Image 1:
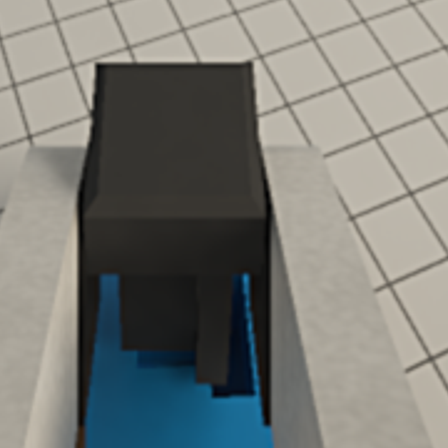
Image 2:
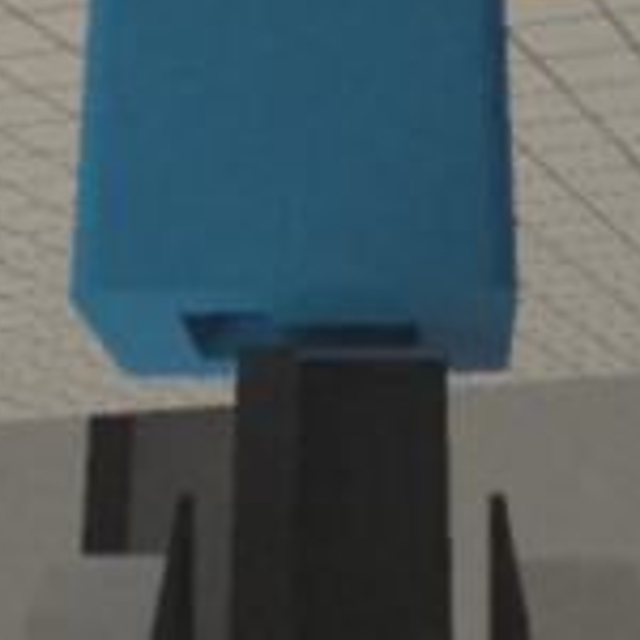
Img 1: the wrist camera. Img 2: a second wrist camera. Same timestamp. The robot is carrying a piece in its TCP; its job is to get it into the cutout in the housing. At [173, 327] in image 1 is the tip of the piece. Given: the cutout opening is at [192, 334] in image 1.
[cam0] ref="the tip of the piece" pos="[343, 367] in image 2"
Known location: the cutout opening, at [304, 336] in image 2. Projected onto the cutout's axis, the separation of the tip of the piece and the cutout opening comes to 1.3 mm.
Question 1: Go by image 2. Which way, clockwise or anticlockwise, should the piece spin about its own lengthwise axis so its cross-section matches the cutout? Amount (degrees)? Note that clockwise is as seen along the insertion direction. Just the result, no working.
Anticlockwise, 3 deg
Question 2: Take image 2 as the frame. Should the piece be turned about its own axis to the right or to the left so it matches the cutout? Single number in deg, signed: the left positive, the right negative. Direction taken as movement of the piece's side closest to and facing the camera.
3
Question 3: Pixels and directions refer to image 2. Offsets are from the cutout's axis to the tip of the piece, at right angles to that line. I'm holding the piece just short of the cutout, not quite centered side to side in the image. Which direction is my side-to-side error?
Rightward.
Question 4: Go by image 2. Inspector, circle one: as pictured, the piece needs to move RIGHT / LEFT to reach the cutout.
Left
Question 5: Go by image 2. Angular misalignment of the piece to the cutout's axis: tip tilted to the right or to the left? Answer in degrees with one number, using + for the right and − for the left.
0
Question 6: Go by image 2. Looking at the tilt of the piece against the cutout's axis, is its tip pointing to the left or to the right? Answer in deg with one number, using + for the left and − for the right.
0
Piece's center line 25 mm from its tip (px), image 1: [174, 158]
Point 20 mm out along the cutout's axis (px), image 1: [194, 205]
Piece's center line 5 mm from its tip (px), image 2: [342, 487]
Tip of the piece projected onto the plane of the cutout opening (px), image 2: [343, 336]
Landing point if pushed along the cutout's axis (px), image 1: [173, 334]
